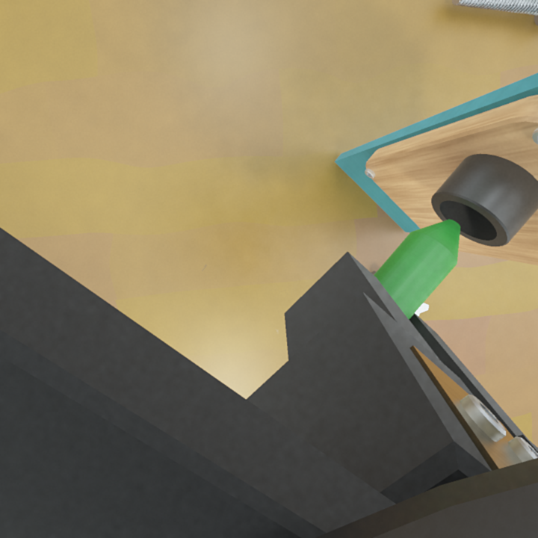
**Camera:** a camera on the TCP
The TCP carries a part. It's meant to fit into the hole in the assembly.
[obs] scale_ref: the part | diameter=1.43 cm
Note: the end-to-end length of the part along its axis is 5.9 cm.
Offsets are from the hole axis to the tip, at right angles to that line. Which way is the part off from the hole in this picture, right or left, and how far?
Left, 2.0 mm
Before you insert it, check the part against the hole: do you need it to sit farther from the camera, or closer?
Farther
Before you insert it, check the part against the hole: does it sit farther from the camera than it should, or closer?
Closer
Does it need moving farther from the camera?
Yes.
